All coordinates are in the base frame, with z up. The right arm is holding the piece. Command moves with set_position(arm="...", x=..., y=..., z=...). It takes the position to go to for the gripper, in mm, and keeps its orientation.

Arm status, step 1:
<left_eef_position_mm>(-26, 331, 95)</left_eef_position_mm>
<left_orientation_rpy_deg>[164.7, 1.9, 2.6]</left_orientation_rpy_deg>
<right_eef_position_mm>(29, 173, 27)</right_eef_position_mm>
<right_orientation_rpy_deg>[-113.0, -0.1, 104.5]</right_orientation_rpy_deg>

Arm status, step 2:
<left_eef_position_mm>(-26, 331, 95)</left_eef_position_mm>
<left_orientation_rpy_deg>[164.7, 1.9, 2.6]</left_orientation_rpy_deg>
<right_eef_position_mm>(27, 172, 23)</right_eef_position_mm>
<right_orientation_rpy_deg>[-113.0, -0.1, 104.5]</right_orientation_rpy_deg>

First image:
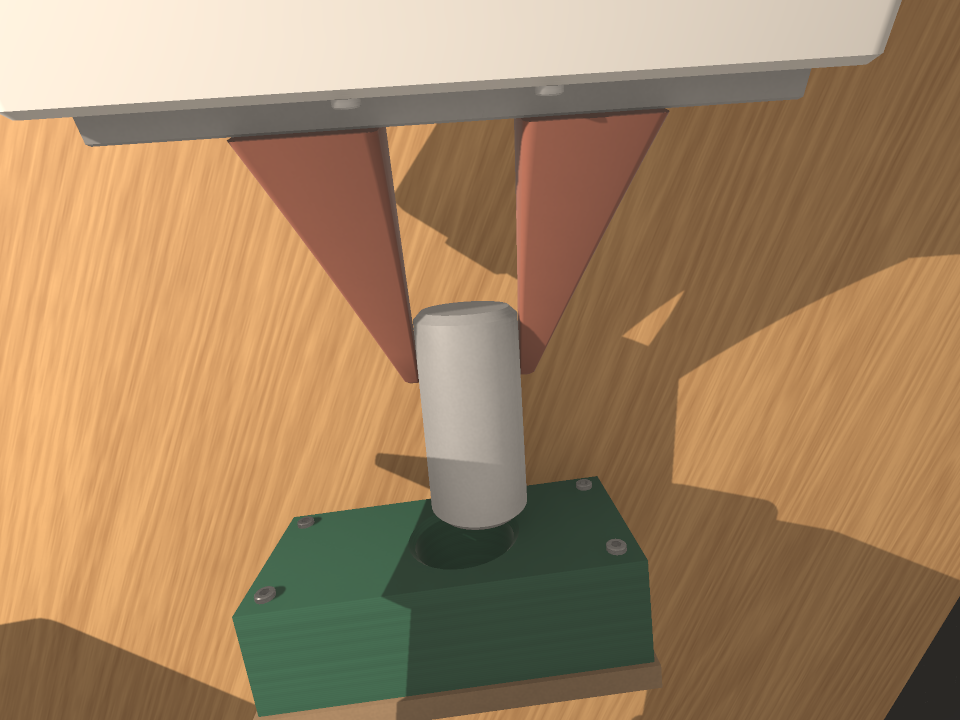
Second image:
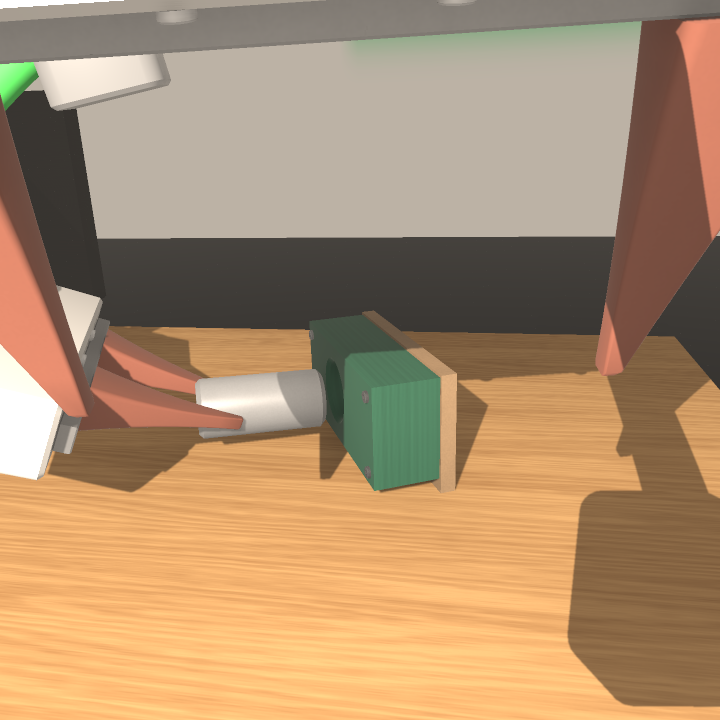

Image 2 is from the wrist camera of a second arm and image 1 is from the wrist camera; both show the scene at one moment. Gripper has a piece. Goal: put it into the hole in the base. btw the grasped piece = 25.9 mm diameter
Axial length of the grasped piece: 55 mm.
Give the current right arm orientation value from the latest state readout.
[-113.0, -0.1, 104.5]
